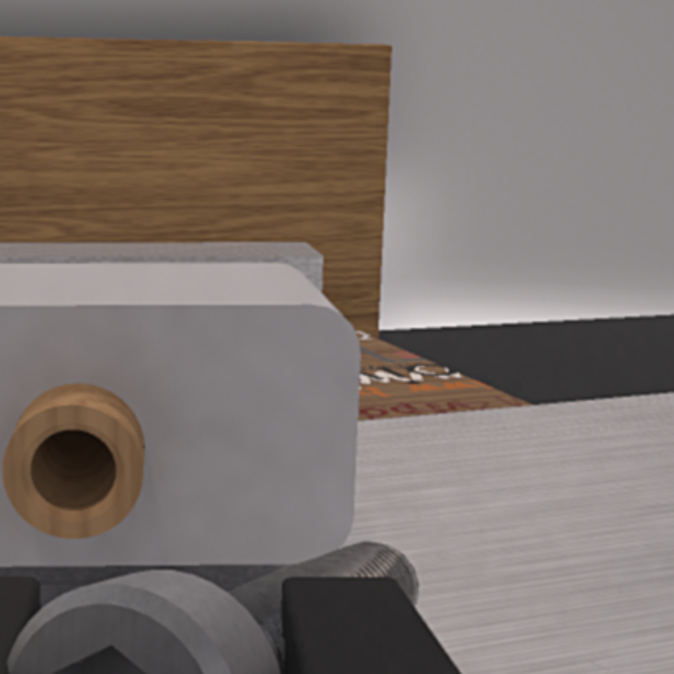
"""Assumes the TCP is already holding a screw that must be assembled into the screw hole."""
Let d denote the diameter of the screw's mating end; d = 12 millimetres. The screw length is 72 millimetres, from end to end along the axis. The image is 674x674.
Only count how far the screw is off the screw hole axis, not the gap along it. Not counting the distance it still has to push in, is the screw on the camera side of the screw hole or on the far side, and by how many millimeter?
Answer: On the far side, 13 mm.
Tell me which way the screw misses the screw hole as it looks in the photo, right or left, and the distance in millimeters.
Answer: Right, 38 millimeters
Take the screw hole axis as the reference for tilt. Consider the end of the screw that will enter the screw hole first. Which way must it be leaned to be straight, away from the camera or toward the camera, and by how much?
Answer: Toward the camera, 19°
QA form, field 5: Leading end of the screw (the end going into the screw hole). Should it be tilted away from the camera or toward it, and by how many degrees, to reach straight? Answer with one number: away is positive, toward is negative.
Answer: -19°
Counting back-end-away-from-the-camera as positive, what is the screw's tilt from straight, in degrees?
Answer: -19 degrees
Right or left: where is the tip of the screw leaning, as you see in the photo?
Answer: right
